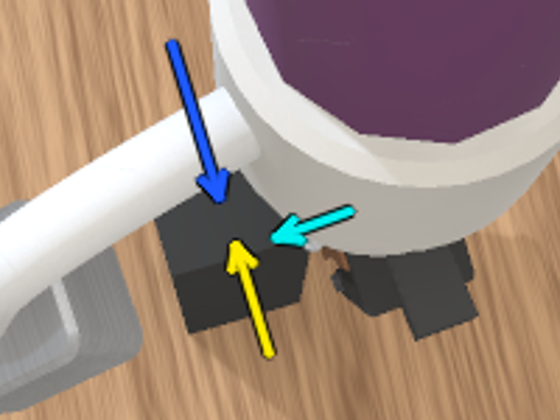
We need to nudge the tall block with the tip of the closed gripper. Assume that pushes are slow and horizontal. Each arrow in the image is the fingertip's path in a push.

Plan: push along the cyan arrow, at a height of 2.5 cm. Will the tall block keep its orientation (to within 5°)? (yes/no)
yes
